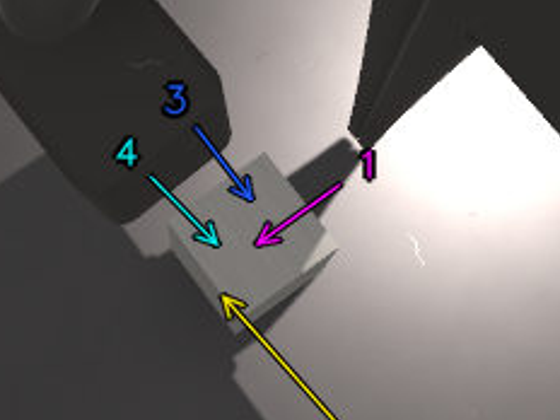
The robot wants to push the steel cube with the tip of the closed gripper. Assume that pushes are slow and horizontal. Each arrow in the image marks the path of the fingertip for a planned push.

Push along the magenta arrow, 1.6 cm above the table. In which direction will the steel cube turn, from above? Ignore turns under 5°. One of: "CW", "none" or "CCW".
none
